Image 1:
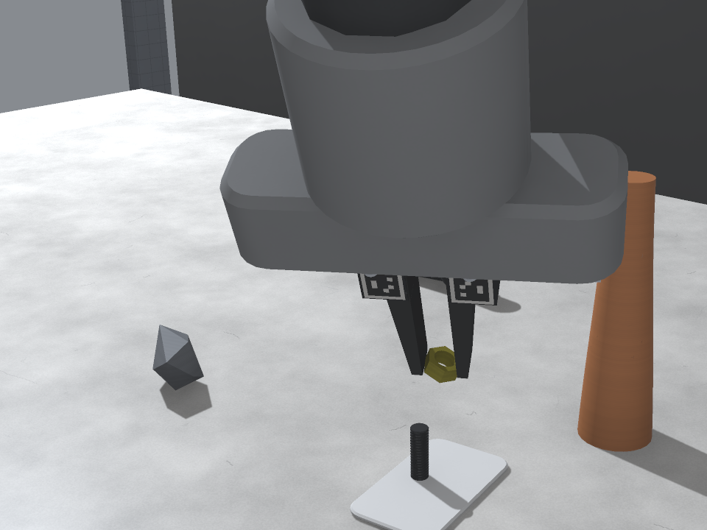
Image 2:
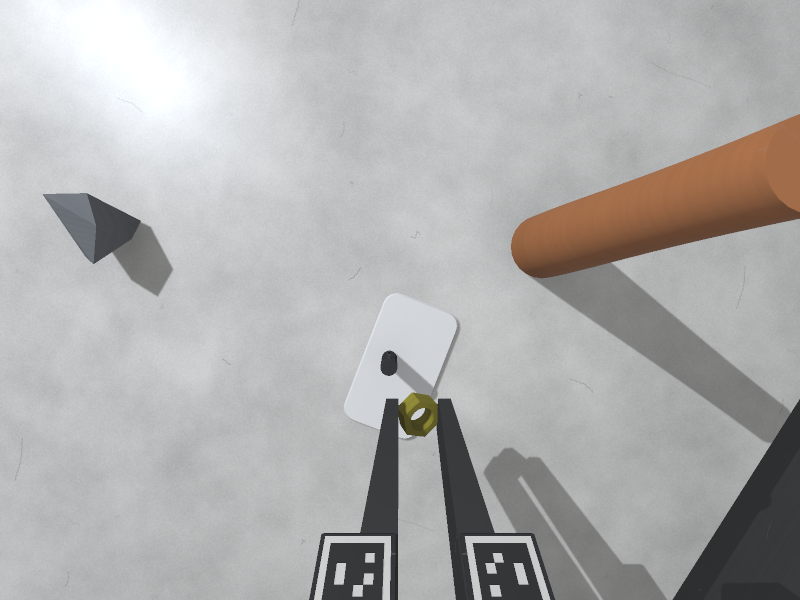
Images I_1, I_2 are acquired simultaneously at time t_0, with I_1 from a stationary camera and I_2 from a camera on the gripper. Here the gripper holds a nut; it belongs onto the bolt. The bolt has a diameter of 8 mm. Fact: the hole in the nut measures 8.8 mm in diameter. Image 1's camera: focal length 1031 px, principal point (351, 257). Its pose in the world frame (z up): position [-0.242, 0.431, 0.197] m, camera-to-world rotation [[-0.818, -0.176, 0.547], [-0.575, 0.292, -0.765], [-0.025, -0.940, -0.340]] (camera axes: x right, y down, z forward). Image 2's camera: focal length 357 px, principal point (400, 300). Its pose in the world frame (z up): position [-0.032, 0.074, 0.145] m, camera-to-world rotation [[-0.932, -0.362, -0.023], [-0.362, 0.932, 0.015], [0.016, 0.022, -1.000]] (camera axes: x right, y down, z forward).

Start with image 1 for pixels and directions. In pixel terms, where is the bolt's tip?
(419, 427)

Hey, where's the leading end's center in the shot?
(439, 370)

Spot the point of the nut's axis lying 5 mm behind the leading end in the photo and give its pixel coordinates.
(443, 361)

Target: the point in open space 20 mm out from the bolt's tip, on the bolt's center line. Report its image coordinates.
(419, 384)

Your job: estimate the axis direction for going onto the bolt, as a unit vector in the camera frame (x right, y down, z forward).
[0.03, 0.94, 0.34]

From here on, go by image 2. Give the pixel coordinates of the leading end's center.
(414, 409)

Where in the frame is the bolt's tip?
(388, 367)

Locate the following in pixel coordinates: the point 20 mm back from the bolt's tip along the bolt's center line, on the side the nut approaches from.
(388, 378)

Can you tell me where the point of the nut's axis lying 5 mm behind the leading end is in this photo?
(420, 416)

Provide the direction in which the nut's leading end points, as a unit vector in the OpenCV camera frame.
[-0.36, -0.25, 0.90]

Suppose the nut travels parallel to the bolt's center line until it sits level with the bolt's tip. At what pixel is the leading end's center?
(410, 386)

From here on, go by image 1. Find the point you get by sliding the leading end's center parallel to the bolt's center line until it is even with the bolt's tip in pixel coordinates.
(439, 439)

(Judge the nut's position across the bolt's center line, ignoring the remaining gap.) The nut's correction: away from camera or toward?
Away from the camera.

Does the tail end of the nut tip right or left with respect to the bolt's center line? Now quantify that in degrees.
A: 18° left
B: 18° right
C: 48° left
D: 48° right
B

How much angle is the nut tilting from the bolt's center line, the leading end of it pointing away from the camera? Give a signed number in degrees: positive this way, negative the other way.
17

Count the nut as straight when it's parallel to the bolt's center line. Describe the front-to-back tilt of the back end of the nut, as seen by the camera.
Leaning toward the camera
